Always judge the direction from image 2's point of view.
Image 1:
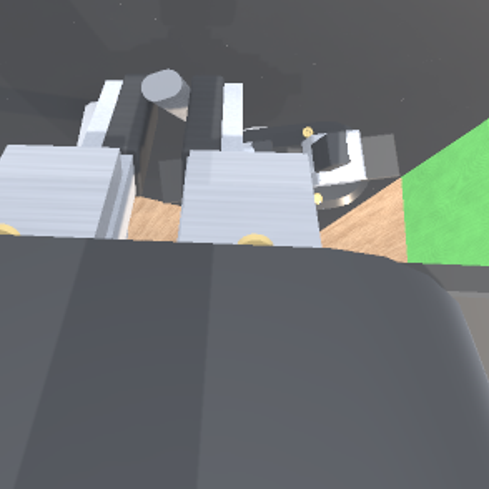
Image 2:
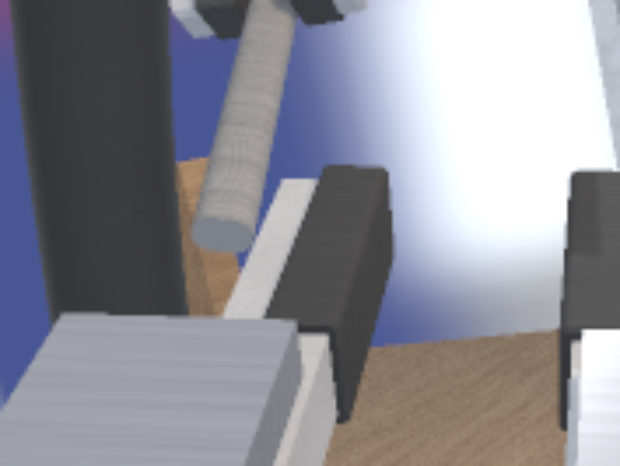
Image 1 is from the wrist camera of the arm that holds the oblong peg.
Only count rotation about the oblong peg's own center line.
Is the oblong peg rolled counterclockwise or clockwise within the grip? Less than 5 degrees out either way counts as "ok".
Clockwise
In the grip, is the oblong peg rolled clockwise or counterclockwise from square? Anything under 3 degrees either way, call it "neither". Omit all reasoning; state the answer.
Clockwise
